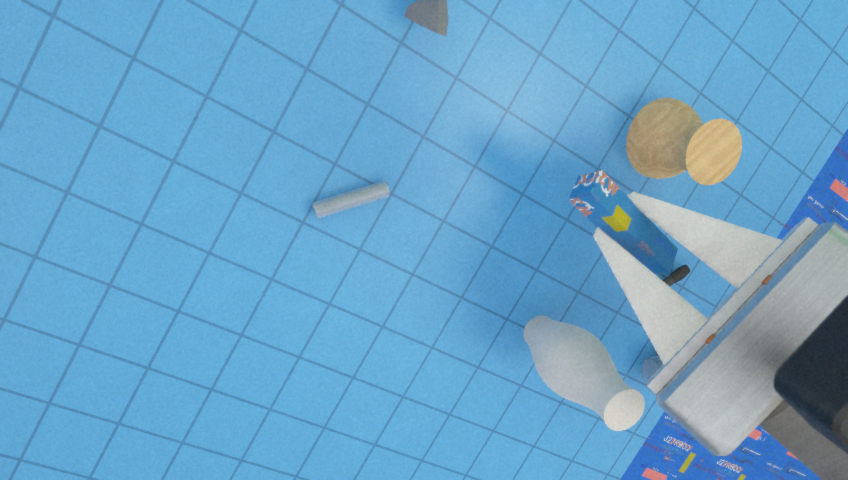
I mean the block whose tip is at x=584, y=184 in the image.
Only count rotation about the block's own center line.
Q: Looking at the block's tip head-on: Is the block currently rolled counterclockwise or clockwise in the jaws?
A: Counterclockwise
